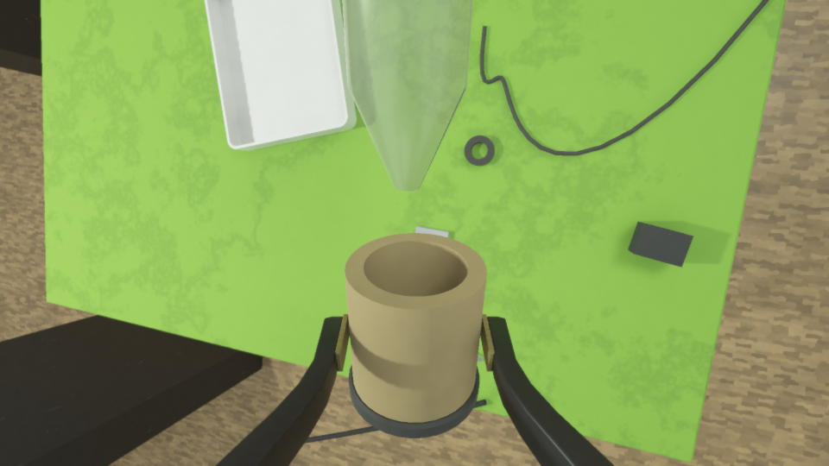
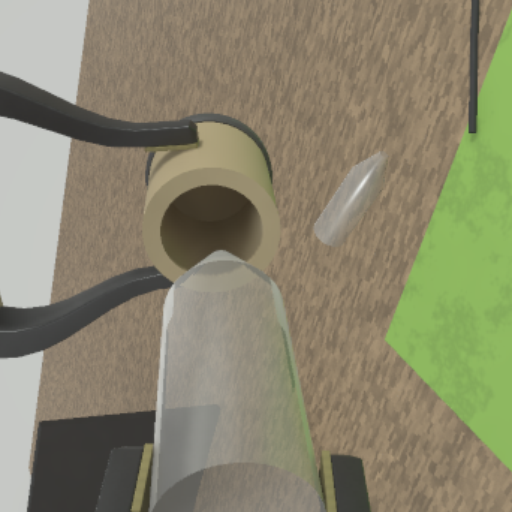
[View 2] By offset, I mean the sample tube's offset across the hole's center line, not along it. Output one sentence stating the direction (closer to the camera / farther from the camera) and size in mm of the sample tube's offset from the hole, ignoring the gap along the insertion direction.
The sample tube is 2.7 mm closer to the camera.
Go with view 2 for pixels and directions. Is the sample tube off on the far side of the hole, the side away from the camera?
No
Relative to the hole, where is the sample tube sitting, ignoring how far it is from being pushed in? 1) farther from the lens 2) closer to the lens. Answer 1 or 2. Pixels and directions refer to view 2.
2
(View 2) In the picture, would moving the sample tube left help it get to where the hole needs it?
Yes
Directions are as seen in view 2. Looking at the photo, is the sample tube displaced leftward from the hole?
No
